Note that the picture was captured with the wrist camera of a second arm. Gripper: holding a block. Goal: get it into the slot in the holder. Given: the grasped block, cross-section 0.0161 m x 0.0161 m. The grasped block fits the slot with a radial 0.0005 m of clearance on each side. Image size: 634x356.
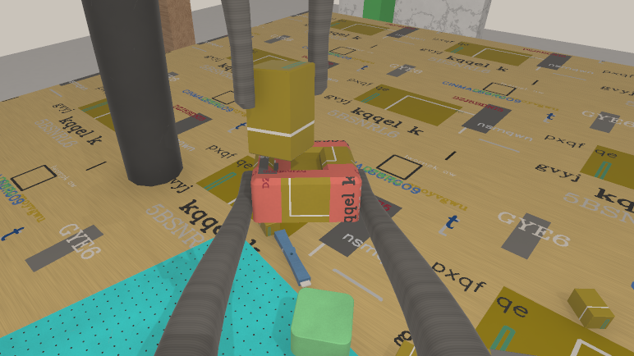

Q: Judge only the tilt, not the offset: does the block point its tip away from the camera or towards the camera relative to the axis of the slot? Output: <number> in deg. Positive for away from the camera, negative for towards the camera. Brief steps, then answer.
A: If it were straight, the block would be seen about 68° from end-on
It's seen about 69° from end-on
Its rear end leans 69 - 68 = 1° away from the camera, so its tip points towards the camera
=> -1
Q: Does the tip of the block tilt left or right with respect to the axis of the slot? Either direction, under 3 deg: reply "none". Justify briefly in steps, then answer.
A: Tip at [281, 149]
20 mm back along its center line: [280, 90]
If it were straight, that would be at [280, 91]
The difference has a component of 0.2 px left
At about 3.16 px/mm, that's 0.2 / 3.16 = 0.1 mm
Its rear end leans asin(0.1 / 20) = 0° that way
=> none
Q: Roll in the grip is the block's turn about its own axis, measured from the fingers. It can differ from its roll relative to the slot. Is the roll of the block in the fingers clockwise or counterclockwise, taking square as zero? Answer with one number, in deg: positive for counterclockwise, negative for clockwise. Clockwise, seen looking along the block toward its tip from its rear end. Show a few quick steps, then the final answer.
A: Across its tip, its midline runs from [263, 146] to [301, 153]
Square in the fingers, that would run from [271, 143] to [293, 156]
So it's rolled about 29° counterclockwise
=> 29
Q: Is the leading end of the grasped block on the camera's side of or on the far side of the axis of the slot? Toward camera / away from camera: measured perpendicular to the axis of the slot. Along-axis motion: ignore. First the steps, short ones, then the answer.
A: Tip at [281, 149], slot at [297, 158]
Gap along the axis ≈ 5.8 mm
Pushed straight in, it lands at [282, 165]
Its miss has a component of 7.2 px towards the camera
Scale that way ≈ 1.17 px/mm
Offset = 7.2 / 1.17 = 6.2 mm
=> camera's side
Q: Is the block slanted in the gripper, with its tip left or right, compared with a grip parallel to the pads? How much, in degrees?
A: left, 1 deg
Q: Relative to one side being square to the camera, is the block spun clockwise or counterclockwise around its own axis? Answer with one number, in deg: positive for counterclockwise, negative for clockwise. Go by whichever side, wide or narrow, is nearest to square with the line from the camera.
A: -31
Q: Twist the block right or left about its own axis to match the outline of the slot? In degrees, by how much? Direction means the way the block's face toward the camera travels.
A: right, 30 deg
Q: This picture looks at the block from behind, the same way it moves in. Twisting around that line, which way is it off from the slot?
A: Clockwise.
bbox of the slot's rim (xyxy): [272, 148, 323, 168]
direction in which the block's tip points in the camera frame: [0.04, 0.90, 0.43]
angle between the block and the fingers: 3 deg
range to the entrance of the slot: 14.8 cm
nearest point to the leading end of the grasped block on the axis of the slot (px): [297, 142]
